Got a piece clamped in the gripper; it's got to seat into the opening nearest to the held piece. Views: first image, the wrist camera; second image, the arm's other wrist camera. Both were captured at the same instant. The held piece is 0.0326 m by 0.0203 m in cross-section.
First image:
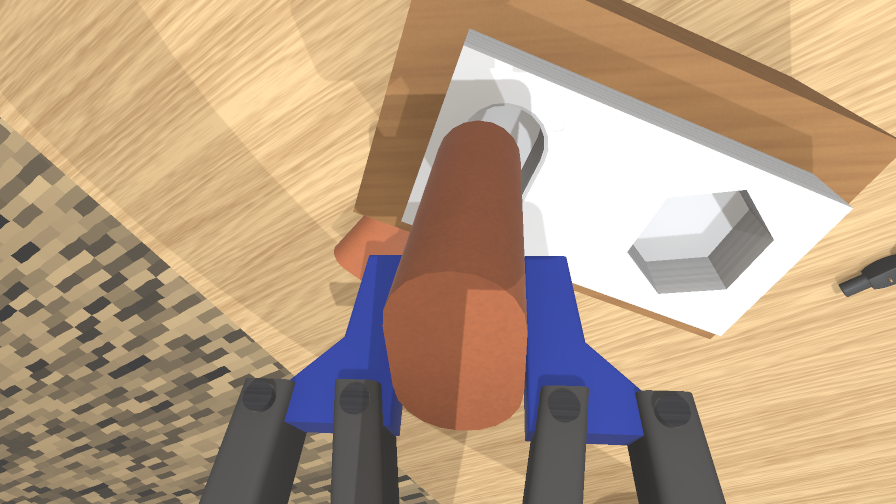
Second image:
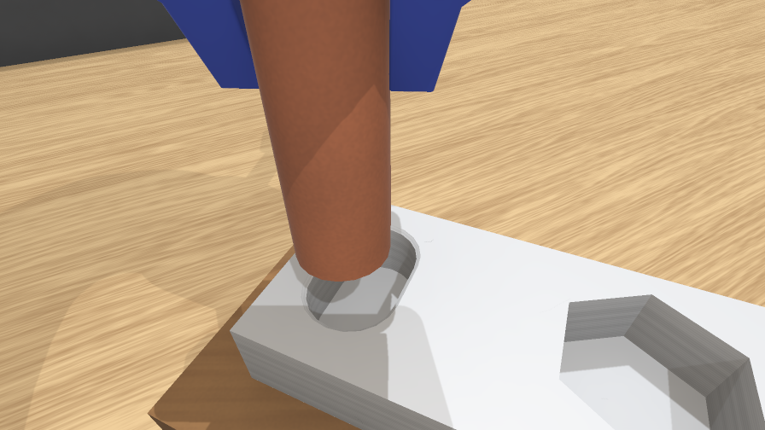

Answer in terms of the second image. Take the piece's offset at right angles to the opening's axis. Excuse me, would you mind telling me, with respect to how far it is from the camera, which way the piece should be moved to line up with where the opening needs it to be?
Nearer the camera

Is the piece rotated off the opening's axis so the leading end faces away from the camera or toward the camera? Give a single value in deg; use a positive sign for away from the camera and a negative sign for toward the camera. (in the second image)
-1.7

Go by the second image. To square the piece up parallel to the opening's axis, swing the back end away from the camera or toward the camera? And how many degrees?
Toward, 1.7°

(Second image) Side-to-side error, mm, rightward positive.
-3.2 mm

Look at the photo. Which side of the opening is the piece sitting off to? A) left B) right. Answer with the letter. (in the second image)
A

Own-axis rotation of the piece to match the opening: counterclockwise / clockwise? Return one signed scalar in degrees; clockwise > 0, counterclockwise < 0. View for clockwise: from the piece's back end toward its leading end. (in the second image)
+22.8

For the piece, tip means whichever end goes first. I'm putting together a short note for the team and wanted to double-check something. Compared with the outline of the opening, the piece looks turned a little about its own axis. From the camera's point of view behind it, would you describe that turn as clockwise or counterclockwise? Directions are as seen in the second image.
Counterclockwise
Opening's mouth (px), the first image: (494, 167)
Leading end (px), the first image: (478, 185)
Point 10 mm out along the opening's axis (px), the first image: (493, 184)
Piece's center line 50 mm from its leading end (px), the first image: (461, 317)
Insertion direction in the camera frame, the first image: [0.10, -0.59, 0.81]
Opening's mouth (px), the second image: (363, 270)
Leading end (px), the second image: (346, 227)
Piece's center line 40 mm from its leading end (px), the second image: (327, 43)
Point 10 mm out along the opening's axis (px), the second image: (361, 241)
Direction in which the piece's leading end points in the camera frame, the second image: [0.01, 0.77, 0.64]
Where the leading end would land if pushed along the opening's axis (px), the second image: (350, 266)
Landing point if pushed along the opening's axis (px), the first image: (481, 162)
